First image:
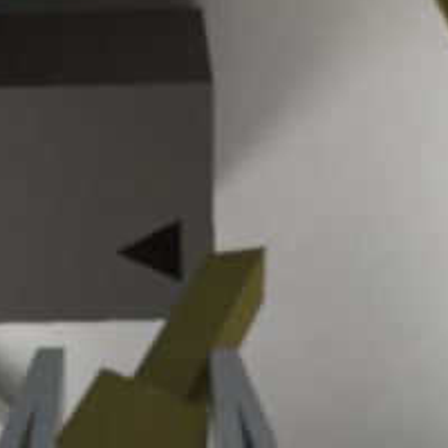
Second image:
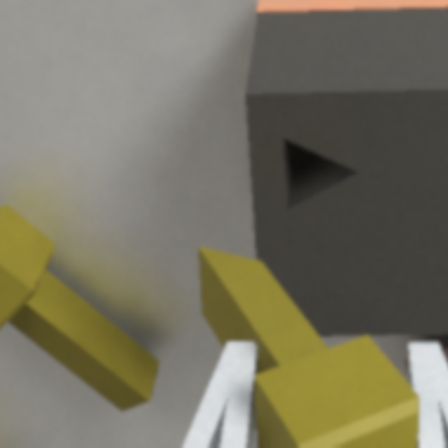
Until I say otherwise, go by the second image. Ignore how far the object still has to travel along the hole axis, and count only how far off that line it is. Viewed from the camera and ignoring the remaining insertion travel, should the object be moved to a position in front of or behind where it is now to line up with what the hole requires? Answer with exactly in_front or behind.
in_front
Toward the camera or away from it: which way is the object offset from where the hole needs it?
Away
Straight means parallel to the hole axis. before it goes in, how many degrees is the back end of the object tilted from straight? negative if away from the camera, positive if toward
+10°
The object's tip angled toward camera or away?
away
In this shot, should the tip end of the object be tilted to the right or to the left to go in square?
It should be tilted to the right.
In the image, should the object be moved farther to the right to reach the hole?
Yes
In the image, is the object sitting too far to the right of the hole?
No
